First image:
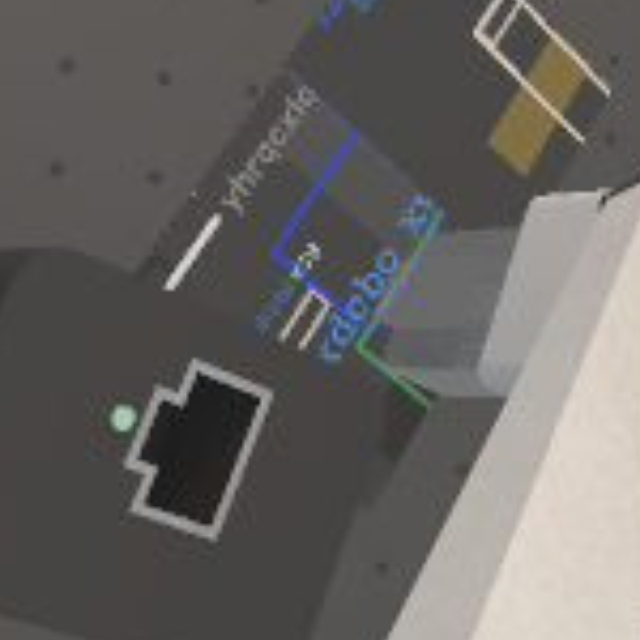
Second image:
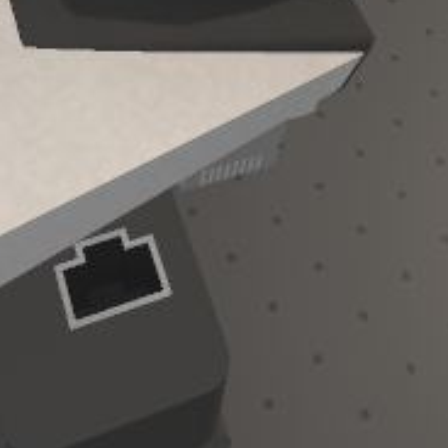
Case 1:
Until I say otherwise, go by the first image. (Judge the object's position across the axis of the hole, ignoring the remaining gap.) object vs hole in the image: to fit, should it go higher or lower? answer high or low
low
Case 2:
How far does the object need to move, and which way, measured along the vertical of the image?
12.9 mm toward the bottom
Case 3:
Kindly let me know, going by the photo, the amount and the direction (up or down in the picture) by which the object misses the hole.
Up, 12.9 mm
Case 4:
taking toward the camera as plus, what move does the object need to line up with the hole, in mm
+4.0 mm
